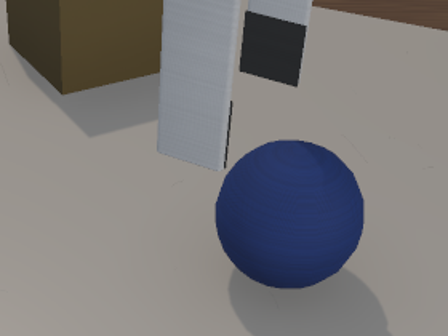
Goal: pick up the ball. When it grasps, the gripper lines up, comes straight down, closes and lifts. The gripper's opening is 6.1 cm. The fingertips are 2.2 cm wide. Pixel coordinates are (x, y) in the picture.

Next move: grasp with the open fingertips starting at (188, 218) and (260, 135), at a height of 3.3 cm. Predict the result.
It slips out of the fingers as they lift.
